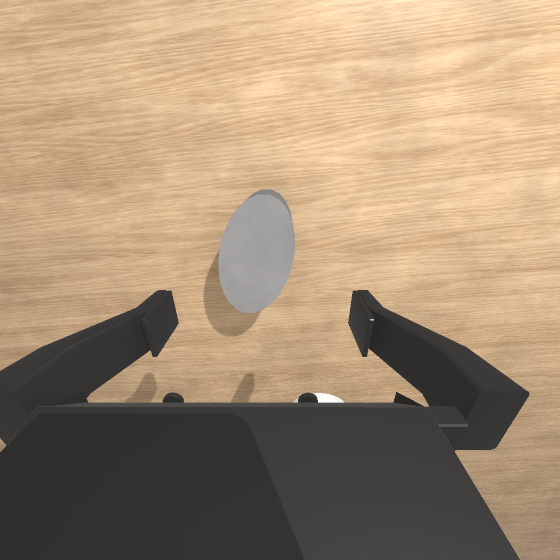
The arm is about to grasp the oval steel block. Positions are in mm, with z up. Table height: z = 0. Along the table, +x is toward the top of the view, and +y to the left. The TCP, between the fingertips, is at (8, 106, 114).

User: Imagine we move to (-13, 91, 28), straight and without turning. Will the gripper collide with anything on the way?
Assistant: Yes

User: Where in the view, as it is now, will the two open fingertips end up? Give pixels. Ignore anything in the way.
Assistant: (234, 276) and (339, 275)

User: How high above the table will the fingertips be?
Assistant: 28 mm
